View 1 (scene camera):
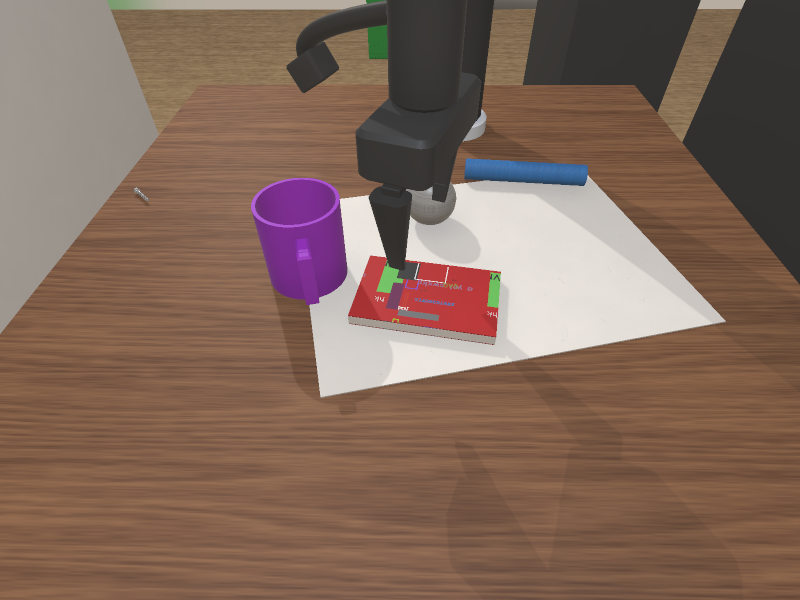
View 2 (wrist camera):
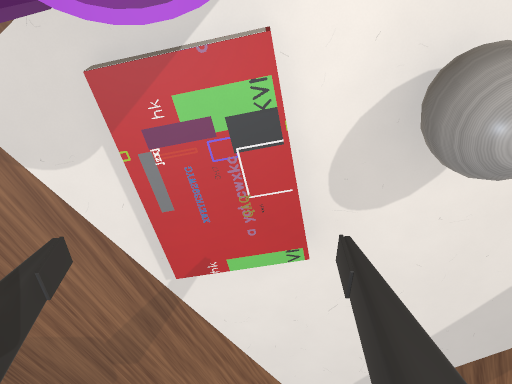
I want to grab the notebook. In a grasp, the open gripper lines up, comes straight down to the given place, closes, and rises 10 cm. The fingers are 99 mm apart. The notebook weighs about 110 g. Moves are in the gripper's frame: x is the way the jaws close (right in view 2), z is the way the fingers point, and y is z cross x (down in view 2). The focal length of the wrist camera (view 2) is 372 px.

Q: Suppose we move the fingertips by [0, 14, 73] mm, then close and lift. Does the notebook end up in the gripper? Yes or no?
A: Yes
